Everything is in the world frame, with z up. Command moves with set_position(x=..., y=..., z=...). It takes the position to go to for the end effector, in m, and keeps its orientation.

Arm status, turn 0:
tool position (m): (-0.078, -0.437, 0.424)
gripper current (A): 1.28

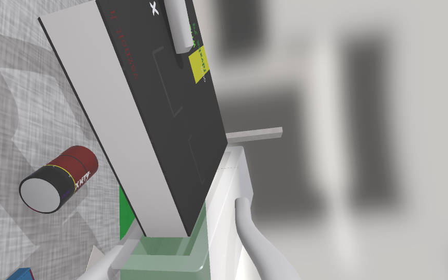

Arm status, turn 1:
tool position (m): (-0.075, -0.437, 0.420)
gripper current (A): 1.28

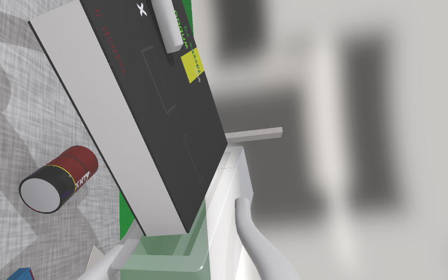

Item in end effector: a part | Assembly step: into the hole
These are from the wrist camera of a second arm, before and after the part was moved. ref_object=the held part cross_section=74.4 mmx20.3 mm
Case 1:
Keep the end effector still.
set_position(x=-0.075, y=-0.437, z=0.420)

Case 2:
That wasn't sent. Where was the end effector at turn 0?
(-0.078, -0.437, 0.424)
